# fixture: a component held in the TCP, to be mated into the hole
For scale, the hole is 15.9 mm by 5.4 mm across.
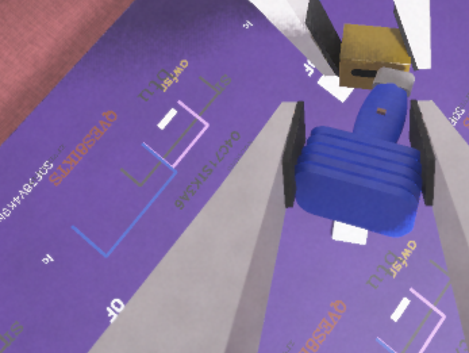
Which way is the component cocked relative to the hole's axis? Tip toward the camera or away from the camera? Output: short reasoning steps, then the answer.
If it were straight, the component would be seen about 52° from end-on
It's seen about 41° from end-on
Its back end leans 52 - 41 = 11° toward the camera, so its tip points away from the camera
Final answer: Away
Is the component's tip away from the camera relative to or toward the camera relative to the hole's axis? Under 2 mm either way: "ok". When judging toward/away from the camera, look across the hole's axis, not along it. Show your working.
Tip at (396, 74), hole at (368, 73)
Gap along the axis ≈ 7.4 mm
Pushed straight in, it lands at (397, 60)
Its miss has a component of 14.9 px toward the camera
Scale that way ≈ 1.46 px/mm
Offset = 14.9 / 1.46 = 10.2 mm
Final answer: Toward
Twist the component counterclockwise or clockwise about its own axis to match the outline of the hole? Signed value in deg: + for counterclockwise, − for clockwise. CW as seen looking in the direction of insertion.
-3
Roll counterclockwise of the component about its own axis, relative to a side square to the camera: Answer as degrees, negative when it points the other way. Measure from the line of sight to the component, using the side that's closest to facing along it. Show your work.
Across its tip, its midline runs from (379, 70) to (414, 78)
Square to the camera, that would run from (379, 68) to (413, 80)
So it's rolled about 9° counterclockwise
Final answer: 9
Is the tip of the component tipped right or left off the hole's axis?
Right
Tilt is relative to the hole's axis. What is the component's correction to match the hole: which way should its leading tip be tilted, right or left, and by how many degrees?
Left, 12 degrees
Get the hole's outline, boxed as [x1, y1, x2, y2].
[351, 68, 386, 78]
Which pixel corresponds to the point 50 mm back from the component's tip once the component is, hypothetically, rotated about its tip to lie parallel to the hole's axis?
(393, 189)
